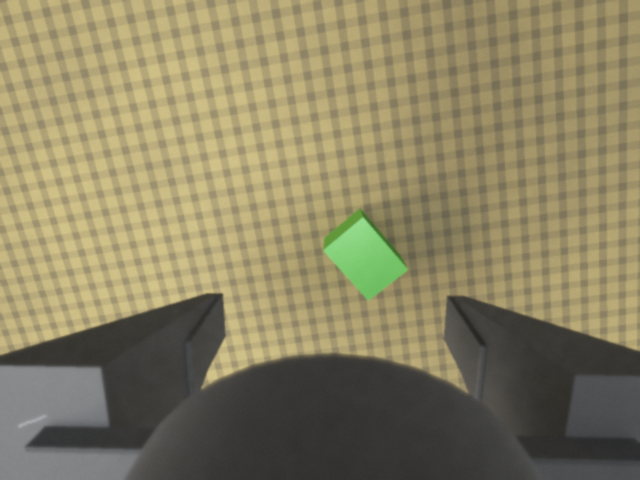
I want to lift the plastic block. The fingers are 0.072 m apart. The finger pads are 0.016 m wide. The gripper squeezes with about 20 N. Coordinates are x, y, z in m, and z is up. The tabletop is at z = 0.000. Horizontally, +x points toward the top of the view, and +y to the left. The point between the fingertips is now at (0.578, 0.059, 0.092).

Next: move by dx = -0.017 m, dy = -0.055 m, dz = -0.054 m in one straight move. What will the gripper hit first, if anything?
Nothing

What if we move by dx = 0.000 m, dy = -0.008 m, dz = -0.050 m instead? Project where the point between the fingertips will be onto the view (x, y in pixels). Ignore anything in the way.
(352, 268)

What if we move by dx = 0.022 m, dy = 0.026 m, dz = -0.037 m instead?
(270, 224)
